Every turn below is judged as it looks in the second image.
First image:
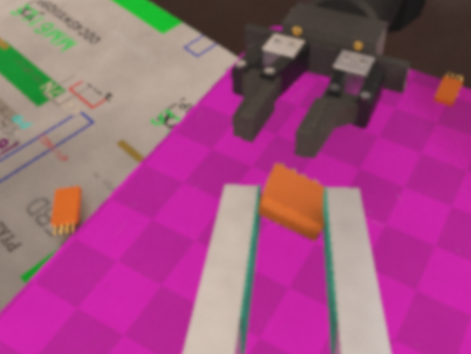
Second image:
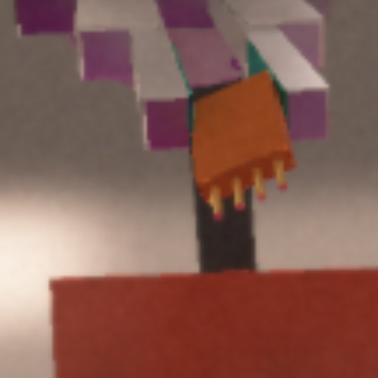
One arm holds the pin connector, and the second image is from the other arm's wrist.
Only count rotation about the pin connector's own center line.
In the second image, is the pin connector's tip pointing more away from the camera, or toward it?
toward
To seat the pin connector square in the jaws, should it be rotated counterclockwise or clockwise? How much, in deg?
24.9° clockwise
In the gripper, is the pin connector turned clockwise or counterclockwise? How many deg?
24.9° counterclockwise
